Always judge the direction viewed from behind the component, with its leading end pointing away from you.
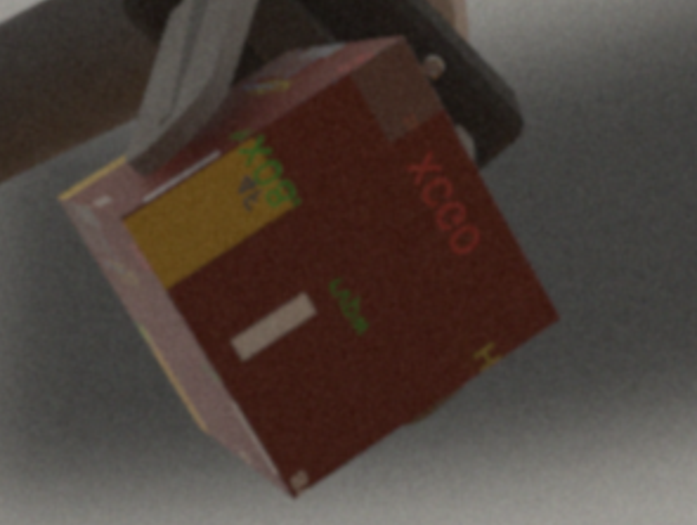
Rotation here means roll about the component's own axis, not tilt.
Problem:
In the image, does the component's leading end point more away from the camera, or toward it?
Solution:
toward

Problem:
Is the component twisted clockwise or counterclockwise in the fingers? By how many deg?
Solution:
counterclockwise, 15°
